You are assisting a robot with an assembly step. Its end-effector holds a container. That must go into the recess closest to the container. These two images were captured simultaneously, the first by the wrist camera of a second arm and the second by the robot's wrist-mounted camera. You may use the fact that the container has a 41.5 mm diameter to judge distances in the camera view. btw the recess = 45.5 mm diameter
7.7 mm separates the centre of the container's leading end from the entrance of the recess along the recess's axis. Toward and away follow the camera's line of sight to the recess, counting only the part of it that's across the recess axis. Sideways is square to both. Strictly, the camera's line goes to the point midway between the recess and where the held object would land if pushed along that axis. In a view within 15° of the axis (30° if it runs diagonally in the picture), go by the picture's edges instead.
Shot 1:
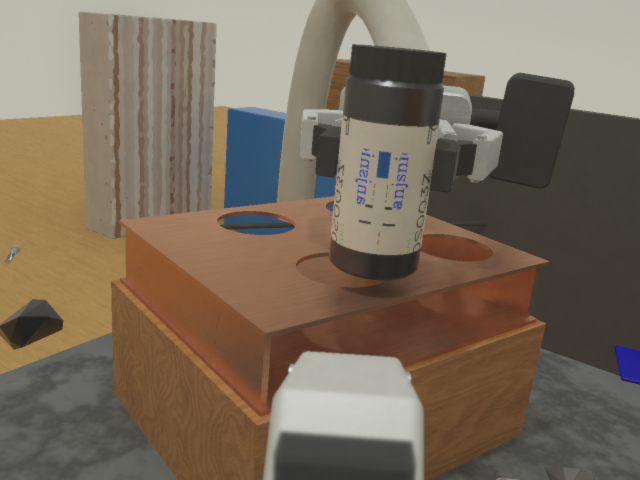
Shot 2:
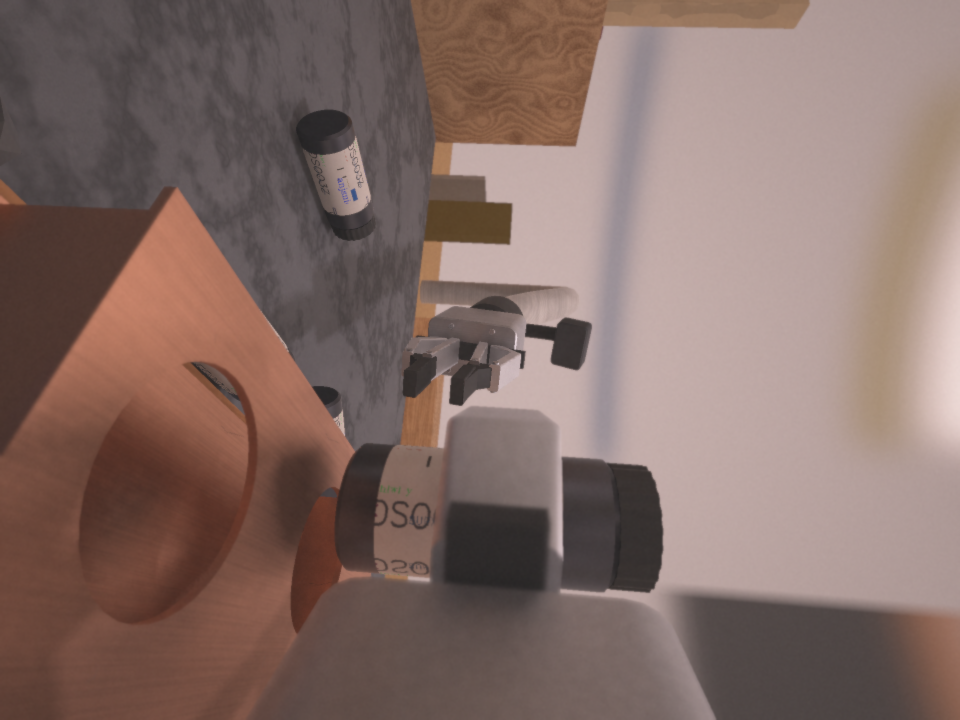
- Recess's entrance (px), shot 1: (342, 268)
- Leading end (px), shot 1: (372, 264)
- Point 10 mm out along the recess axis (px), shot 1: (344, 249)
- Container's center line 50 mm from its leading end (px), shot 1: (385, 158)
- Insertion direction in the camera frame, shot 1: [-0.09, 0.94, 0.32]
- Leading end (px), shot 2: (354, 504)
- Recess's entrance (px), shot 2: (322, 558)
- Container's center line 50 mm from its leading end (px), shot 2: (501, 515)
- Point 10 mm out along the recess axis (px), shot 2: (352, 560)
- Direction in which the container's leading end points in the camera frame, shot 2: [-1.00, -0.06, 0.06]
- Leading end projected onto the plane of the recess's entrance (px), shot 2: (332, 502)
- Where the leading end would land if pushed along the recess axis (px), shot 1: (371, 280)
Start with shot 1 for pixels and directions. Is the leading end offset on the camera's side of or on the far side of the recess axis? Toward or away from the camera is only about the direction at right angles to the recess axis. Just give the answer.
Camera's side
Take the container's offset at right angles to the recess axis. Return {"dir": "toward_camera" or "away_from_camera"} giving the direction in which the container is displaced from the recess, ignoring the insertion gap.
{"dir": "toward_camera"}
